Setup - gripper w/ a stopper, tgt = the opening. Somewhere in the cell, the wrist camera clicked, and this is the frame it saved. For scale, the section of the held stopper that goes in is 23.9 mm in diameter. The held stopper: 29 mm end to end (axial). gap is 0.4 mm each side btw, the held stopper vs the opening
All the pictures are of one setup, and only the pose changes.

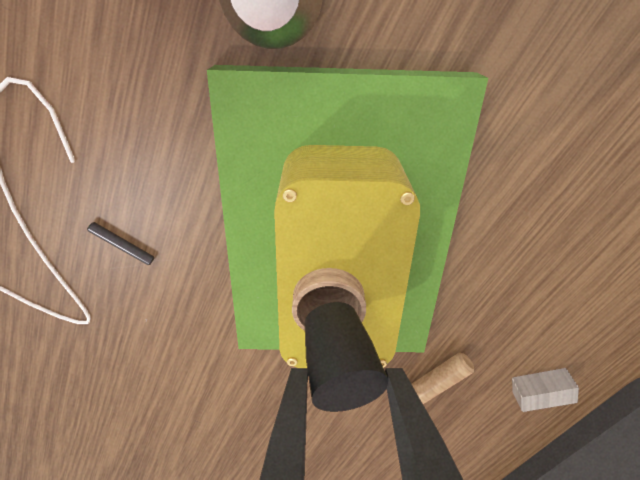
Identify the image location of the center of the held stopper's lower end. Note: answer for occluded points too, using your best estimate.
(330, 319)
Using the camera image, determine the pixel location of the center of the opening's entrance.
(329, 311)
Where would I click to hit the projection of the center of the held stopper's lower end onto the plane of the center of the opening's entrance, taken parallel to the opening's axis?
(330, 311)
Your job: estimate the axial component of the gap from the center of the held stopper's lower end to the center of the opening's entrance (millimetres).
4.3

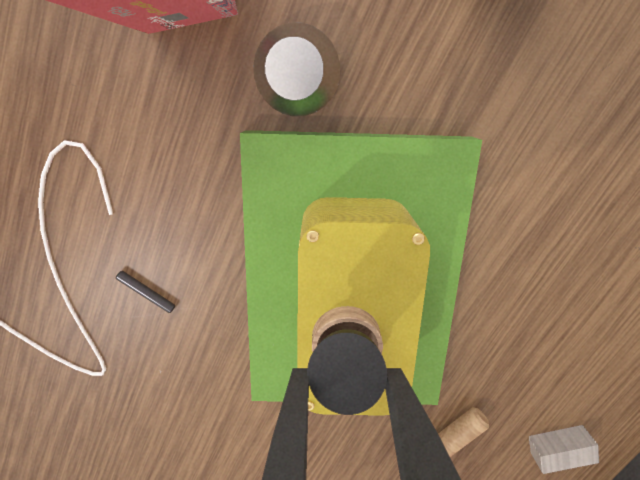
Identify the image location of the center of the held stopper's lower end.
(348, 355)
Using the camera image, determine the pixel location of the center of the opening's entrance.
(347, 348)
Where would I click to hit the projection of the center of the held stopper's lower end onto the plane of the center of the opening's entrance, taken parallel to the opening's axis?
(348, 348)
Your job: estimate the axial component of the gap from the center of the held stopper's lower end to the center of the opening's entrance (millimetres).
4.6

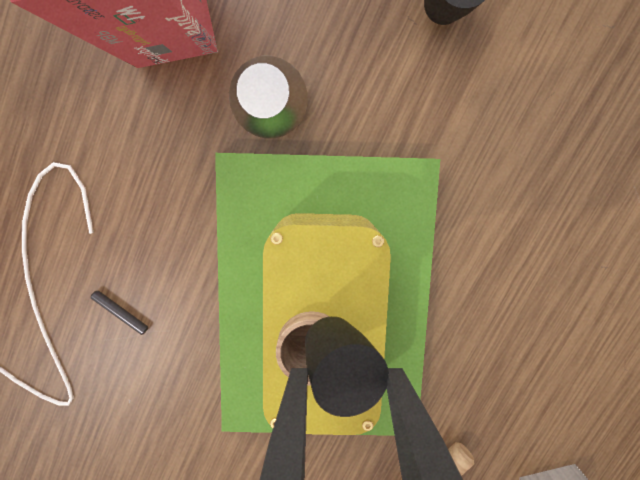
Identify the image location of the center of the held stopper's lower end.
(330, 340)
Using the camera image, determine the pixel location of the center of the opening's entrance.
(311, 353)
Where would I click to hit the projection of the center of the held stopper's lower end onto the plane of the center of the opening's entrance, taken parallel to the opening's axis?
(329, 336)
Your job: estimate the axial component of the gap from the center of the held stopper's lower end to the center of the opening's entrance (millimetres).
2.8

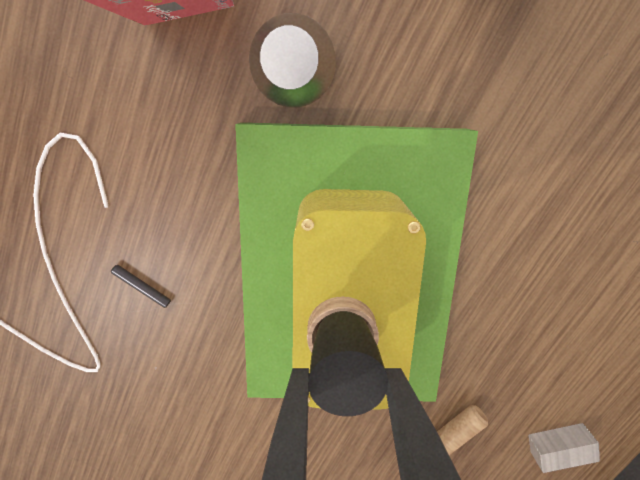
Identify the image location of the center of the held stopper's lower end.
(343, 333)
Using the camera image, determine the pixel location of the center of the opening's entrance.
(343, 339)
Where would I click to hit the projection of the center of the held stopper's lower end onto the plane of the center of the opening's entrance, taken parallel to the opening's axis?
(342, 329)
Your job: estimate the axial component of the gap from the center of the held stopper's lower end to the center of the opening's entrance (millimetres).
2.9

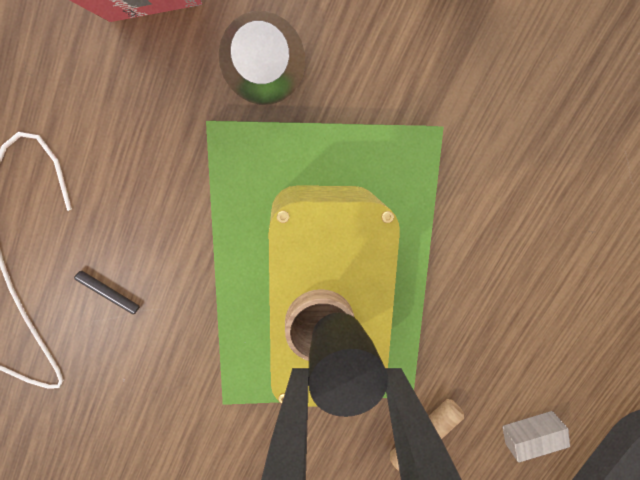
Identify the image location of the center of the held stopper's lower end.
(337, 335)
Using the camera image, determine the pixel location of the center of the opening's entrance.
(321, 331)
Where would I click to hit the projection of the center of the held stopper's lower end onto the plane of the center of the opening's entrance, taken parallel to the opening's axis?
(336, 330)
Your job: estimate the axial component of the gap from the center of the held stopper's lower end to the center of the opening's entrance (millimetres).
3.6

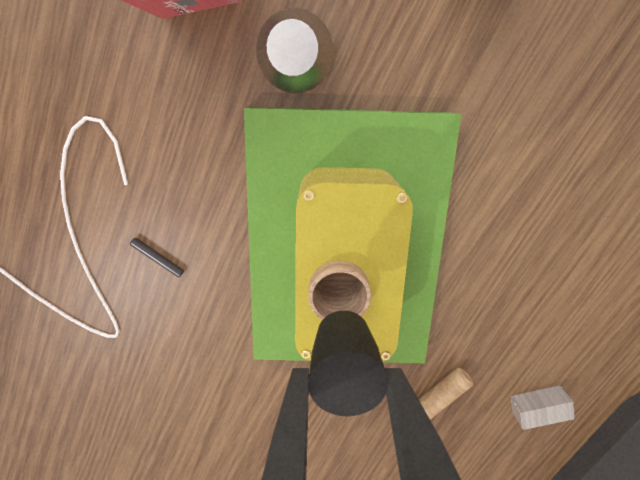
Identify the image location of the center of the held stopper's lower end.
(343, 332)
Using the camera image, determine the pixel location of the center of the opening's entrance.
(339, 297)
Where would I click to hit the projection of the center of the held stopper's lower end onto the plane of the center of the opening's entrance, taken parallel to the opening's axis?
(339, 297)
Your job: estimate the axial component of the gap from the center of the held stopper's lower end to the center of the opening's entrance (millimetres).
27.7

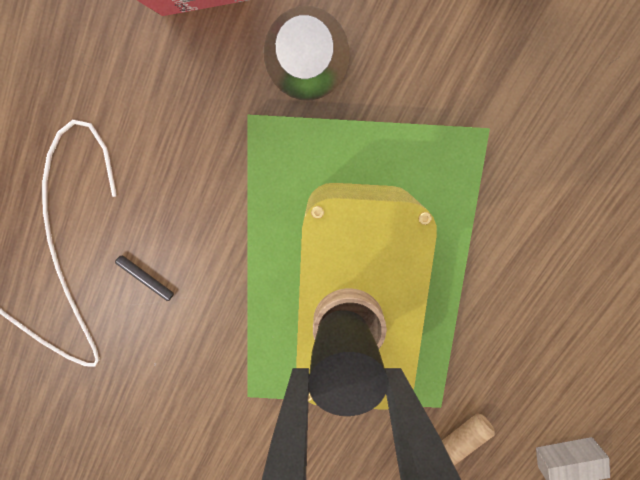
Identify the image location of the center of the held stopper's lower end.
(343, 332)
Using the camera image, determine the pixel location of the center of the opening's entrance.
(349, 331)
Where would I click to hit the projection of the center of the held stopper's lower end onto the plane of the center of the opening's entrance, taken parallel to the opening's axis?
(343, 331)
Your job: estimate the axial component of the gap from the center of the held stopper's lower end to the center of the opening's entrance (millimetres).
0.8

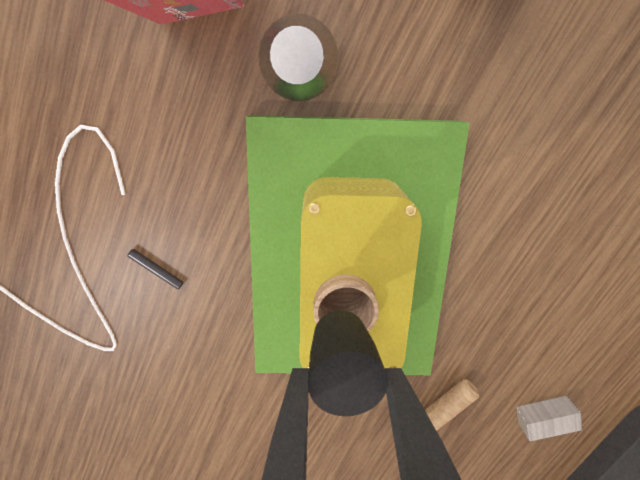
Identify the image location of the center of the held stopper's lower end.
(339, 332)
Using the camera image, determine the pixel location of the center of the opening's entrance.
(346, 312)
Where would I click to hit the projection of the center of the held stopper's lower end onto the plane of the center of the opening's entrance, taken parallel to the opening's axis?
(336, 305)
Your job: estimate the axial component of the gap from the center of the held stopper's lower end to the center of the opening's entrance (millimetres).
20.3
